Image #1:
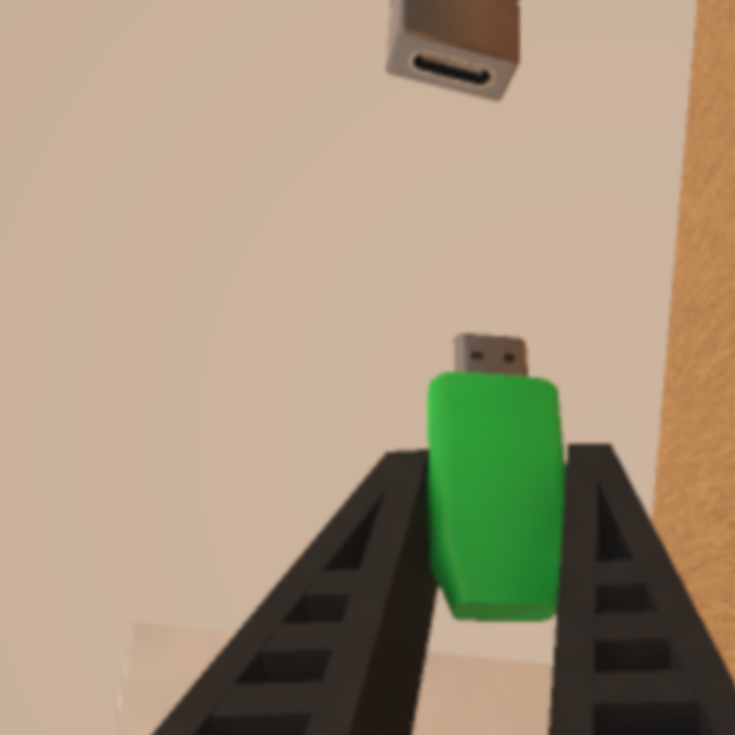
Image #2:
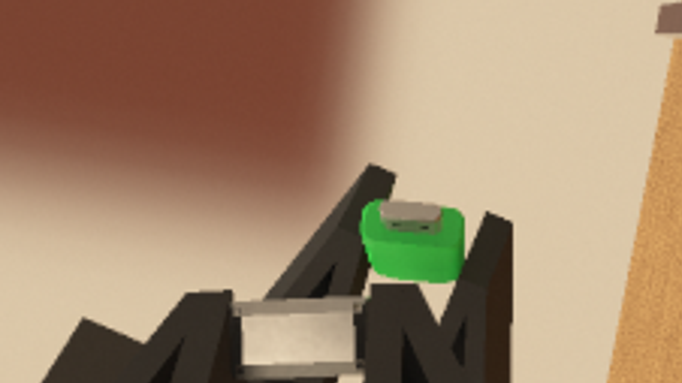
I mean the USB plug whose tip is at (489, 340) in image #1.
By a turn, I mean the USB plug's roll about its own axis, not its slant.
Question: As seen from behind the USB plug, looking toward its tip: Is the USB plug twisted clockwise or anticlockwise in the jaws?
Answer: Clockwise
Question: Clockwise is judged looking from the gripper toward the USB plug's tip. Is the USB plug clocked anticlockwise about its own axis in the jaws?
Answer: No
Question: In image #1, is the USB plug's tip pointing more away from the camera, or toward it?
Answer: Away
